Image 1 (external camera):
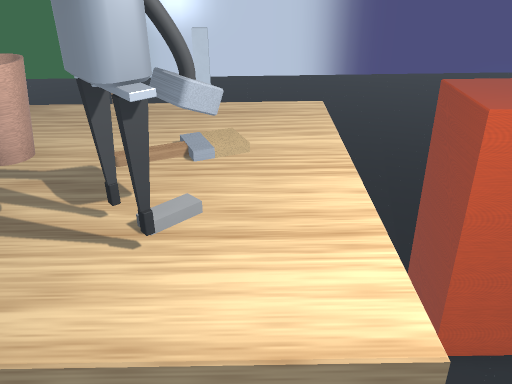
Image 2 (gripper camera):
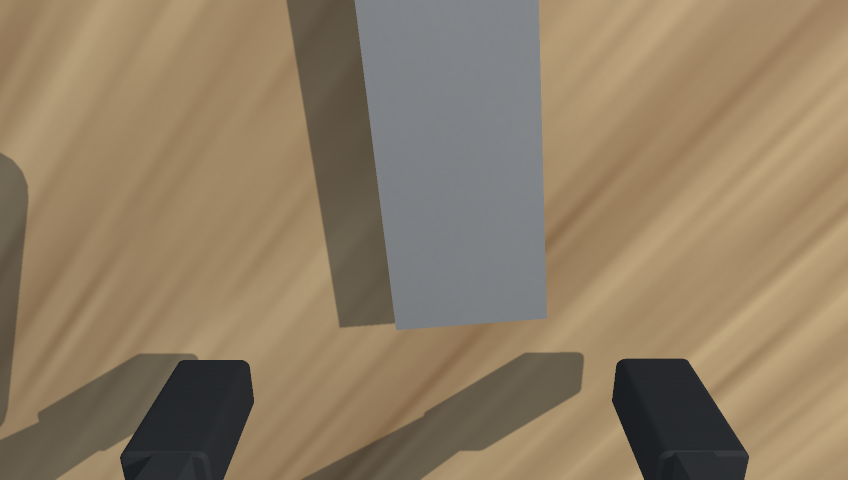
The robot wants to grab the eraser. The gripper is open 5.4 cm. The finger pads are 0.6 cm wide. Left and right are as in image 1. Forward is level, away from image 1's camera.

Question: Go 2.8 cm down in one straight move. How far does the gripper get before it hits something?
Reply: About 1.6 cm
